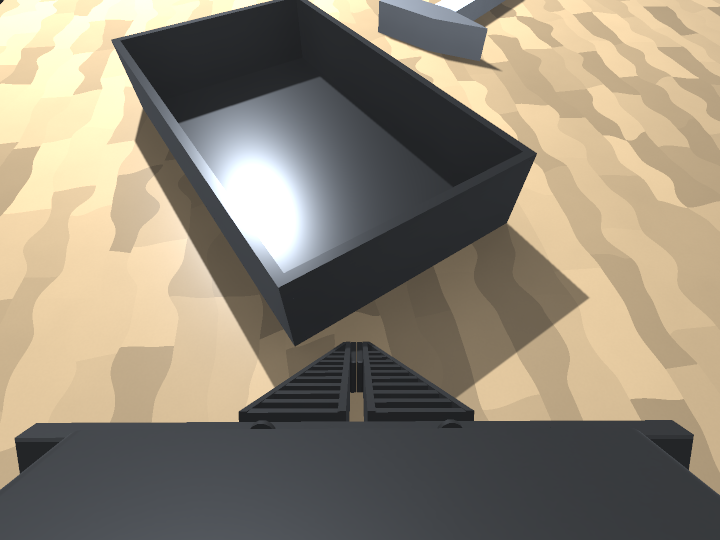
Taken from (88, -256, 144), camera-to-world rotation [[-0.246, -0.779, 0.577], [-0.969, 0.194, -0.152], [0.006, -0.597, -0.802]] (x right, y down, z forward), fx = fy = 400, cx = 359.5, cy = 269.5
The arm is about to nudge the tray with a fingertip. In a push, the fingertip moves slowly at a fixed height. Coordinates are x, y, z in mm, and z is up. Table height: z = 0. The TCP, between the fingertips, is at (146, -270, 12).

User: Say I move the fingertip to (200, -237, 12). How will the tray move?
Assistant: It slides, and turns clockwise by about 15° (seen from above).
